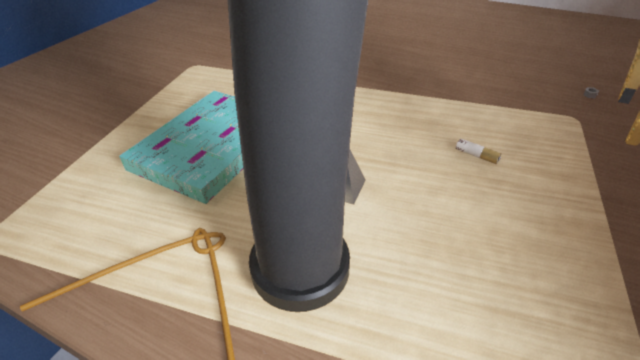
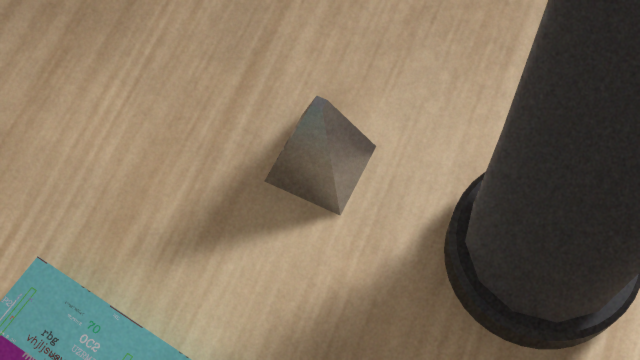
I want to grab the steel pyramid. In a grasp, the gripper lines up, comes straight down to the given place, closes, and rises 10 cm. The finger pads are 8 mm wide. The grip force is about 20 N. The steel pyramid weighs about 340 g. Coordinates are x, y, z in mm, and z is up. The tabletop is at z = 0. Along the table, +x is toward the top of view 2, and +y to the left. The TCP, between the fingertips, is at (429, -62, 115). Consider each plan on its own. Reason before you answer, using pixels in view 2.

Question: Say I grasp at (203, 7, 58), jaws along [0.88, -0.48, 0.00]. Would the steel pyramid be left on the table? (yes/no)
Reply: Open fingertips: (279, 161) and (347, 54)
Their height above the table: 58 mm
Way in: clear.
The fingers overlap it by 4 mm from their tips.
Width at the pads: 7 mm
Once gripped, the pads press on it about 15° from head-on.
Weight: about 340 g
Center of mass: (320, 148), 1 mm horizontally from the middle of where it's gripped
The pads can hold that.
Answer: no

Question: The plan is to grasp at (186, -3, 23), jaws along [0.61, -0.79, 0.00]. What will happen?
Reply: Open fingertips: (284, 210) and (387, 137)
Their height above the table: 23 mm
Way in: clear.
The fingers overlap it by 13 mm from their tips.
They meet a corner or a slope.
That's too steep for friction to hold.
Answer: It slips out as the fingers close.

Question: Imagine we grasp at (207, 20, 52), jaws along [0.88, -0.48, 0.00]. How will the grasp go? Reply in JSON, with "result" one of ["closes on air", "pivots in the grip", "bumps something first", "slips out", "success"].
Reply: Open fingertips: (250, 158) and (318, 53)
Their height above the table: 52 mm
Way in: clear.
Between the pads: nothing. They close 6 mm to the side of it.
Answer: {"result": "closes on air"}

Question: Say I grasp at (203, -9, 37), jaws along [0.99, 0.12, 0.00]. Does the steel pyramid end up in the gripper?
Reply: Open fingertips: (341, 71) and (359, 187)
Their height above the table: 37 mm
Way in: clear.
The fingers overlap it by 9 mm from their tips.
They meet a corner or a slope.
That's too steep for friction to hold.
Answer: No.
